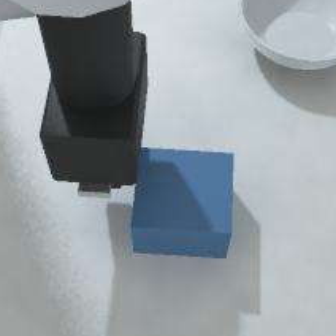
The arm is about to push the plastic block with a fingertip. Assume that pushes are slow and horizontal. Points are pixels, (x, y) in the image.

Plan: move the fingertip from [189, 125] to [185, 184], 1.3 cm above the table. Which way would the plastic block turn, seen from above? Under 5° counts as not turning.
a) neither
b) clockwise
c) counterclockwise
a
